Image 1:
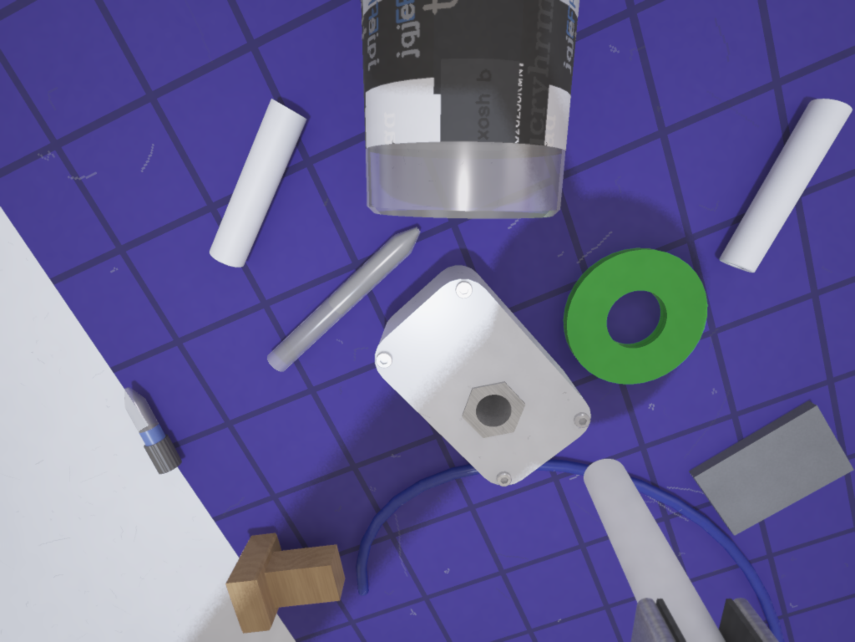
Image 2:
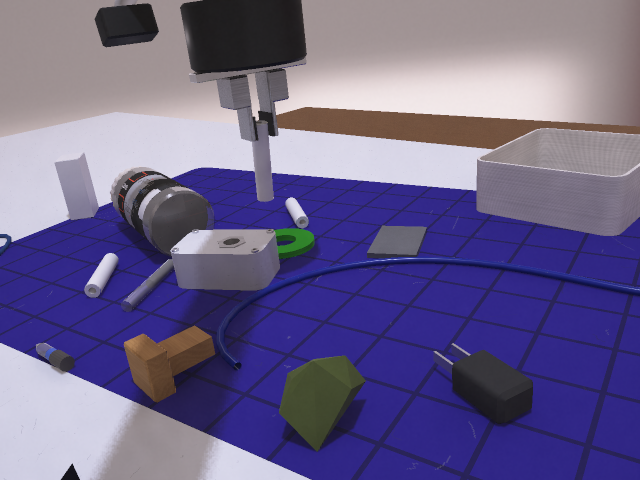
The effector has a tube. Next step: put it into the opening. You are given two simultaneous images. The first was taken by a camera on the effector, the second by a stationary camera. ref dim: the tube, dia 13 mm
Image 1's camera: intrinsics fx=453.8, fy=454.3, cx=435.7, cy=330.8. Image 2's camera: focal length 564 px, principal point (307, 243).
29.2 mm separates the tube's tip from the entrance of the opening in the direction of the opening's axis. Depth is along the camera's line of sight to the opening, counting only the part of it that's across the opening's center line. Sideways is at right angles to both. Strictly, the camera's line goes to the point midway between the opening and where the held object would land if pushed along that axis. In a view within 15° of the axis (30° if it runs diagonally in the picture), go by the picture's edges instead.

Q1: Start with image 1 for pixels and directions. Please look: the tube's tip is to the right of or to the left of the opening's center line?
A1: Right
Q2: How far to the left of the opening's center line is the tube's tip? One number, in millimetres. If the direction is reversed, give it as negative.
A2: -26
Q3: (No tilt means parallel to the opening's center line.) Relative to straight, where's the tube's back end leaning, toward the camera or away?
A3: It's leaning away from the camera.
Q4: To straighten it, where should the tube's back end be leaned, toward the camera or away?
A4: It should be leaned toward the camera.
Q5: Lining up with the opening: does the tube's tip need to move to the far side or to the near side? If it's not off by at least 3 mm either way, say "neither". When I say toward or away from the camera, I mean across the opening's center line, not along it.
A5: Near side
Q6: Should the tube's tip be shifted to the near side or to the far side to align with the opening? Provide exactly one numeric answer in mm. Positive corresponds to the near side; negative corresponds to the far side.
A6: +20
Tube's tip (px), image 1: (604, 475)
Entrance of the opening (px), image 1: (493, 410)
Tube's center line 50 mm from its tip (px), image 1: (686, 636)
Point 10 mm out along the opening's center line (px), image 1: (497, 424)
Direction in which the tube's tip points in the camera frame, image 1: [0.00, -0.39, 0.92]
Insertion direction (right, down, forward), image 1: [0.00, -0.29, 0.96]
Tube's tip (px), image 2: (265, 198)
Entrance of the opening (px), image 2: (231, 241)
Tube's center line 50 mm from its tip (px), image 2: (260, 136)
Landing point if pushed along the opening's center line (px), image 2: (270, 232)
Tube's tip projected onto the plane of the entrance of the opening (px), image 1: (576, 429)
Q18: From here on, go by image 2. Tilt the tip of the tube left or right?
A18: Right
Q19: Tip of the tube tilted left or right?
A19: Left
